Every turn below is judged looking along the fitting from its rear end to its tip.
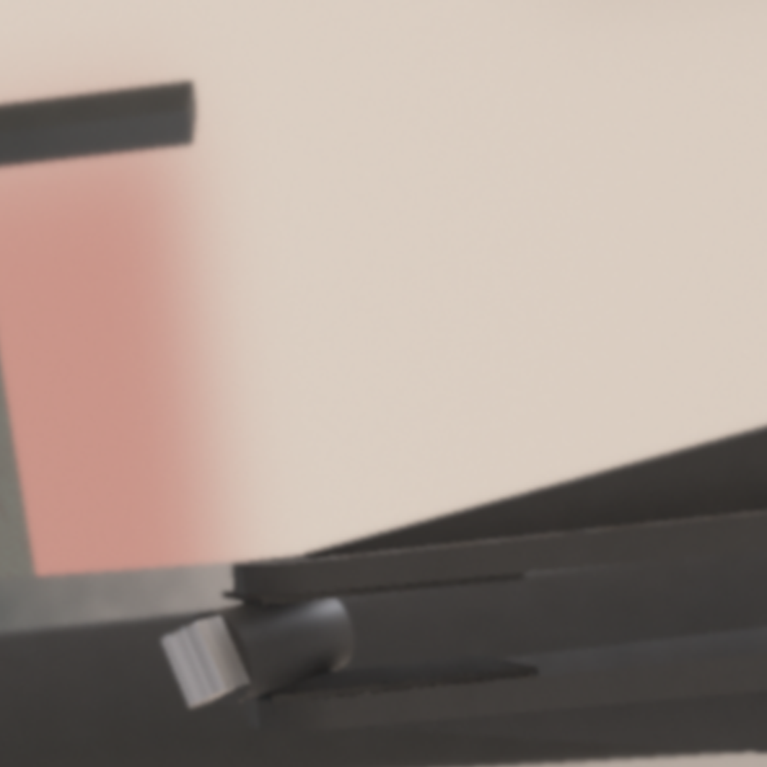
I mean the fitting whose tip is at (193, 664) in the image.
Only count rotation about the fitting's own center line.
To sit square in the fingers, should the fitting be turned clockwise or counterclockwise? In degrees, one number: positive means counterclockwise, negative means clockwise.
21
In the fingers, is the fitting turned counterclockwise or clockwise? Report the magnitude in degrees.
Clockwise, 21°
